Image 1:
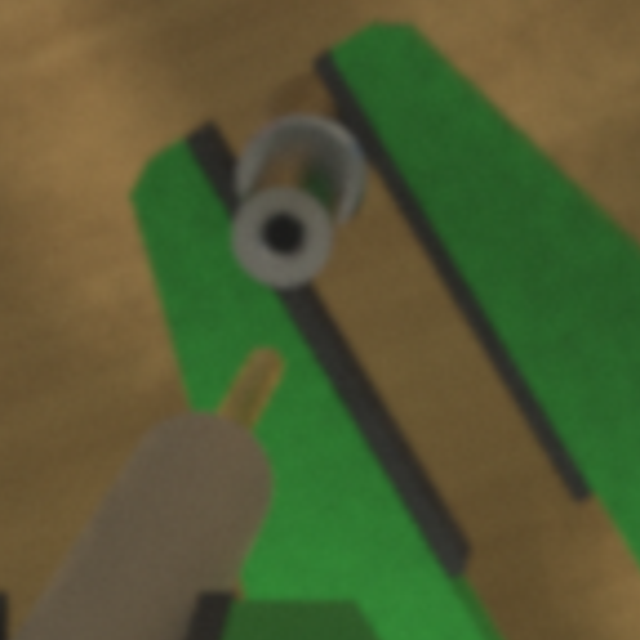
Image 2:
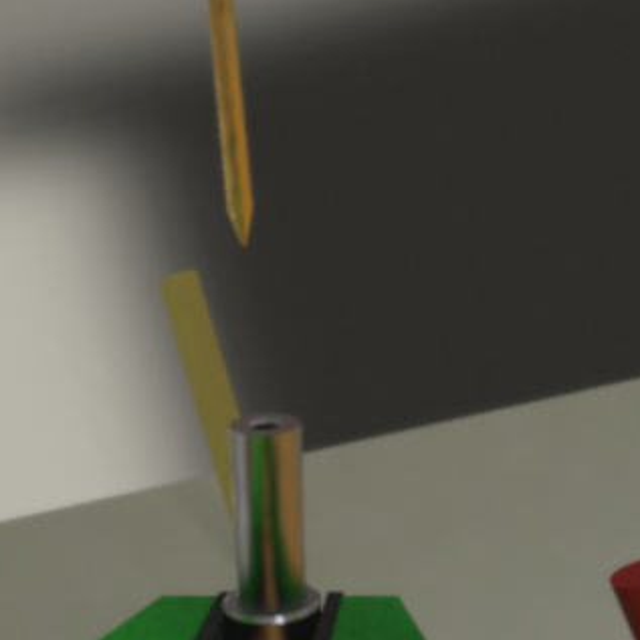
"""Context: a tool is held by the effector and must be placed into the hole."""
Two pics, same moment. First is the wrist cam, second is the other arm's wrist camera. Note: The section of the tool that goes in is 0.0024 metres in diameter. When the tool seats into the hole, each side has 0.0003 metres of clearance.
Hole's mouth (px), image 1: (282, 236)
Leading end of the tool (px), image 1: (273, 350)
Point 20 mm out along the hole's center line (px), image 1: (258, 307)
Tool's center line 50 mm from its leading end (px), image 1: (122, 624)
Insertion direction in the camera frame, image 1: [-0.03, -0.13, 0.99]
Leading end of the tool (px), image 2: (243, 245)
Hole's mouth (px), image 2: (265, 424)
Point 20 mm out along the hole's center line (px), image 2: (258, 229)
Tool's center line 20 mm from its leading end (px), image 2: (223, 32)
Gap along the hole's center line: 19 mm
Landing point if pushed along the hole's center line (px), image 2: (251, 434)
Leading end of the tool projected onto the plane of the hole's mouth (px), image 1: (294, 280)
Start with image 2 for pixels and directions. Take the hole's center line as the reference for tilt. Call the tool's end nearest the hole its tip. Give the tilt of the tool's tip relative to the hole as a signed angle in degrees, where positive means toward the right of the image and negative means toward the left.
+3°
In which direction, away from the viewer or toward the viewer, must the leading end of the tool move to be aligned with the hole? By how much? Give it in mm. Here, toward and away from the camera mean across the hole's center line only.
Away, 3 mm
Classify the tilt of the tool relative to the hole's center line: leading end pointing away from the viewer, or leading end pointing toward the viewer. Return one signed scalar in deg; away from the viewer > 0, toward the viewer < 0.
-2
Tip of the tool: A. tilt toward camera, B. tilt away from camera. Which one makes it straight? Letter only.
B
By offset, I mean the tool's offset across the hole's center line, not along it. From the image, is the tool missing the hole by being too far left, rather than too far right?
Yes
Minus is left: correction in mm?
1 mm
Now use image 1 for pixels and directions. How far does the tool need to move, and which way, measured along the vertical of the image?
3 mm toward the top
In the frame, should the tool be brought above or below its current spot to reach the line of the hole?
Above
